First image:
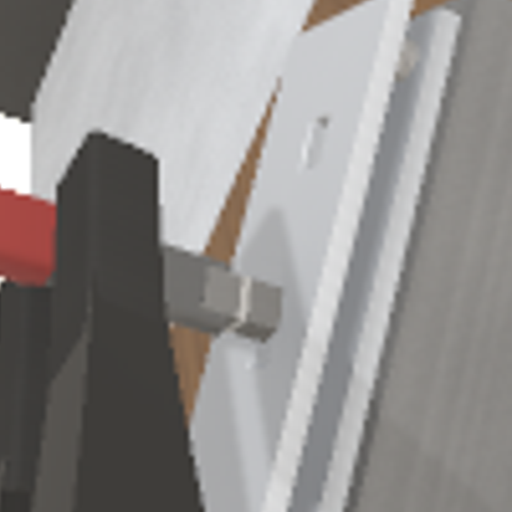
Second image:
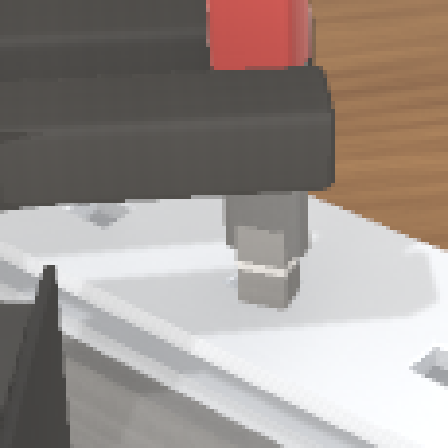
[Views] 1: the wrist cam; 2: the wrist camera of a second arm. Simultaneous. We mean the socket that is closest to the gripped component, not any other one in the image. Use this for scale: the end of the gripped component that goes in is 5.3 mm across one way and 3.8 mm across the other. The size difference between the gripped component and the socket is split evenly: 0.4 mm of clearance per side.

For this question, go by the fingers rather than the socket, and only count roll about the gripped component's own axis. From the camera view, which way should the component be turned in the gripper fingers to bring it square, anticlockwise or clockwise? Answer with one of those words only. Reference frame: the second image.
anticlockwise

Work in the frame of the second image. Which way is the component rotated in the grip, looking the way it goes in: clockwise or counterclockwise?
clockwise

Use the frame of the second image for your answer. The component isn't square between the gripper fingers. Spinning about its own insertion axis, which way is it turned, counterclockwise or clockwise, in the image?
clockwise

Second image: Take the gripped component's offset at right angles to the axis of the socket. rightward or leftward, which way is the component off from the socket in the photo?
rightward

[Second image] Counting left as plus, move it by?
1 mm

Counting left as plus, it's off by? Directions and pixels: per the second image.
-1 mm

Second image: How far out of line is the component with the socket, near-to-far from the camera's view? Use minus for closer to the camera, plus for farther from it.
-3 mm

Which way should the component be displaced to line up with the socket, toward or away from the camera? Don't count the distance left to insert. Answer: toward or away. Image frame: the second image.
away

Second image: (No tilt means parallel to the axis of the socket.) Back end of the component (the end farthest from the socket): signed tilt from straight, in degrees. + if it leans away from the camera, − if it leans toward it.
3°

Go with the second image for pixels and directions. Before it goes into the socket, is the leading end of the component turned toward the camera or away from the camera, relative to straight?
toward

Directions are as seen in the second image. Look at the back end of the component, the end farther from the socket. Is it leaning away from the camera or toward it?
Away
